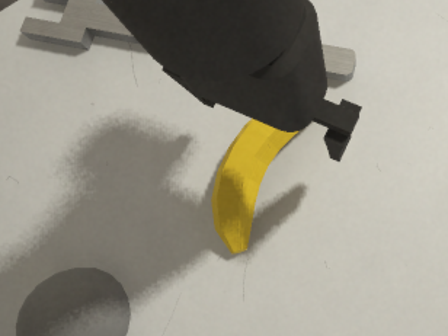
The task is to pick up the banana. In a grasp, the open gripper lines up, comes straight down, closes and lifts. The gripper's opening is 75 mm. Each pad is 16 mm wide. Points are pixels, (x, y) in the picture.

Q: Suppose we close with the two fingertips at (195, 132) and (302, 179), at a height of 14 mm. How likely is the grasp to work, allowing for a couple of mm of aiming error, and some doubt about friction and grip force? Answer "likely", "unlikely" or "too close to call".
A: too close to call
